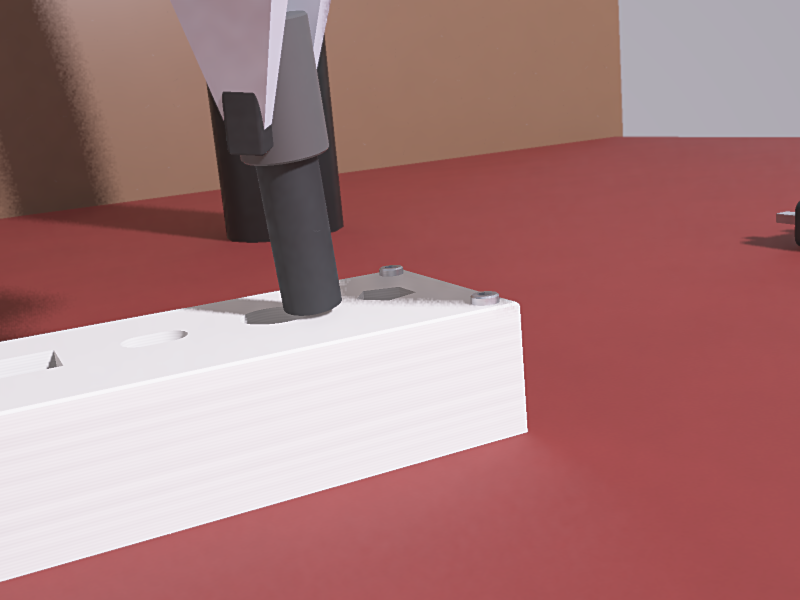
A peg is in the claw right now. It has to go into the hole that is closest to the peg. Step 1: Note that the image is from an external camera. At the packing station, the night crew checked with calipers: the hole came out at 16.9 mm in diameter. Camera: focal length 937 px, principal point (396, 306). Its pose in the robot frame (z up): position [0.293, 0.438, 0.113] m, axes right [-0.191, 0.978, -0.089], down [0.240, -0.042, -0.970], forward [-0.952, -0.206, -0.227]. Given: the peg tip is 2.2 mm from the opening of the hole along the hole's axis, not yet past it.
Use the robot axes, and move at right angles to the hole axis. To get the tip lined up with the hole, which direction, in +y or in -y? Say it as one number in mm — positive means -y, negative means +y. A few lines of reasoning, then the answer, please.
Move right ≈ -8.7 mm, along [-0.32, 0.95, 0.00]
Move away from the camera ≈ 2.4 mm, along [-0.95, -0.32, 0.00]
y: -8.7 × 0.95 + 2.4 × -0.32 = -9.0 mm
So: +9.0
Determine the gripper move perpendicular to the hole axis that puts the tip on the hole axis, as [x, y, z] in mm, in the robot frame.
[0.5, -9.0, 0.0]
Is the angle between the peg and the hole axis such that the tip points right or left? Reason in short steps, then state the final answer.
Tip at (312, 303)
30 mm back along its center line: (289, 176)
If it were straight, that would be at (297, 172)
The difference has a component of 9.1 px left
At about 4.58 px/mm, that's 9.1 / 4.58 = 2.0 mm
Its upper end leans asin(2.0 / 30) = 4° that way, so its tip points right
So: right
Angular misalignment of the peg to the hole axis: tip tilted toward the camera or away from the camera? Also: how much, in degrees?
away, 9°
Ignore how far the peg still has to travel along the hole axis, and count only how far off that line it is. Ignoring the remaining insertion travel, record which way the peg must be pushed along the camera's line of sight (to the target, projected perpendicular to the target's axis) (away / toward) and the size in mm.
Away, 2.4 mm
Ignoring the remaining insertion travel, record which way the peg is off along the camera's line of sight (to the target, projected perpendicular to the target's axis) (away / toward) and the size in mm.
Toward, 2.4 mm
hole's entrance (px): (275, 315)
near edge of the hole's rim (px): (276, 323)
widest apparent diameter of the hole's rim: 73 px
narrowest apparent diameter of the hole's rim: 16 px
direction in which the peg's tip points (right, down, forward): [0.13, 0.92, 0.37]
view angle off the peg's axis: 69°
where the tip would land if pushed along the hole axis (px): (313, 313)
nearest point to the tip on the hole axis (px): (274, 306)
